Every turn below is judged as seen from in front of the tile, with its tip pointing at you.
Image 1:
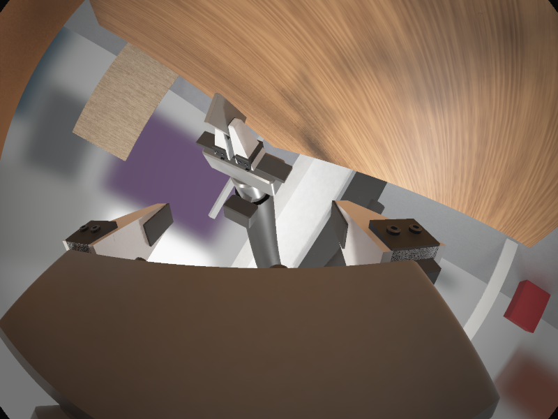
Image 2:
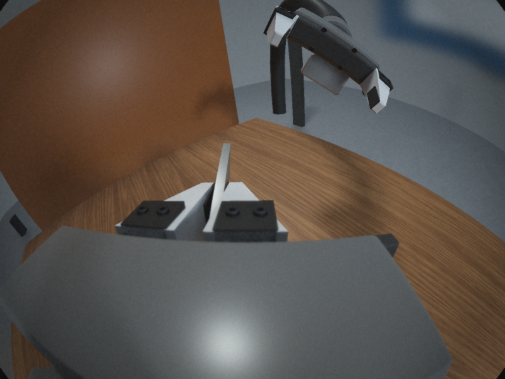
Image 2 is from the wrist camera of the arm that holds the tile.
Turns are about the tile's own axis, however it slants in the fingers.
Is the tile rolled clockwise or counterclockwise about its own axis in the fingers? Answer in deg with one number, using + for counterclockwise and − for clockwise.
7

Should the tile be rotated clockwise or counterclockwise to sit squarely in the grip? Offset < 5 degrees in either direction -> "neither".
Clockwise
